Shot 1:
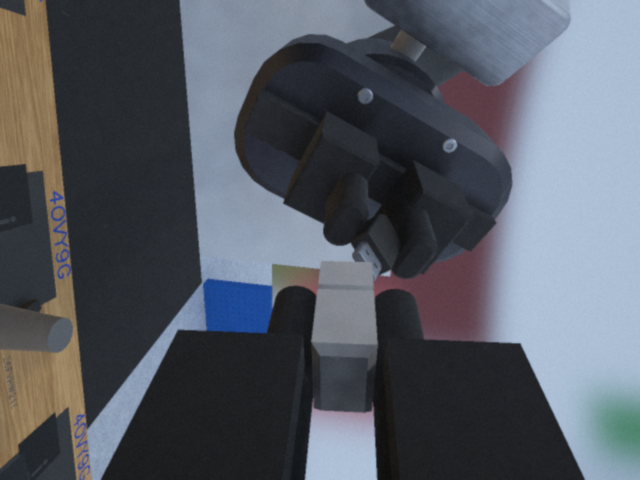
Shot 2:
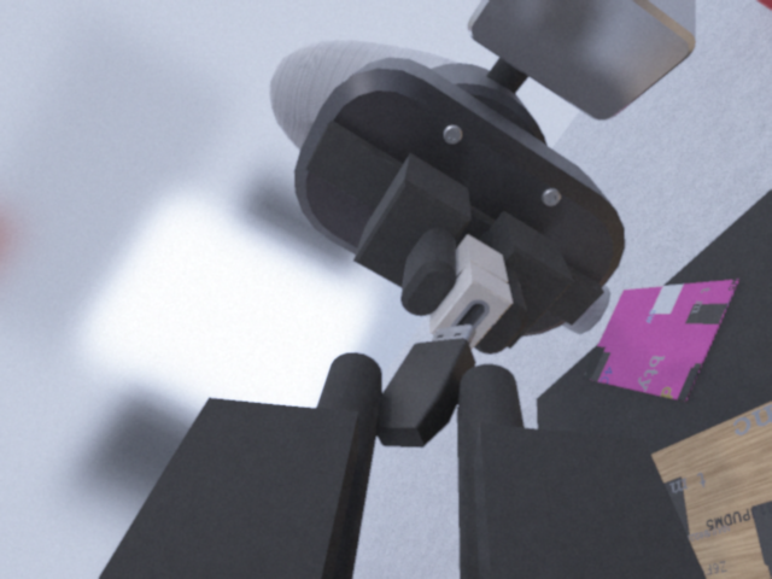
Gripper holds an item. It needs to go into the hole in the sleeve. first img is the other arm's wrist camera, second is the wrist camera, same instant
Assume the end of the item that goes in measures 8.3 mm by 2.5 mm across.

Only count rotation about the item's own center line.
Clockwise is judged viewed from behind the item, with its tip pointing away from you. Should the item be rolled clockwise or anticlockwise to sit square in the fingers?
clockwise
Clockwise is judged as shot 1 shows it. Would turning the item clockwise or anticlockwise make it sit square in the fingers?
anticlockwise
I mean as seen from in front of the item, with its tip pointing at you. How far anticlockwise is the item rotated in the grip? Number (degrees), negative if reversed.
-25
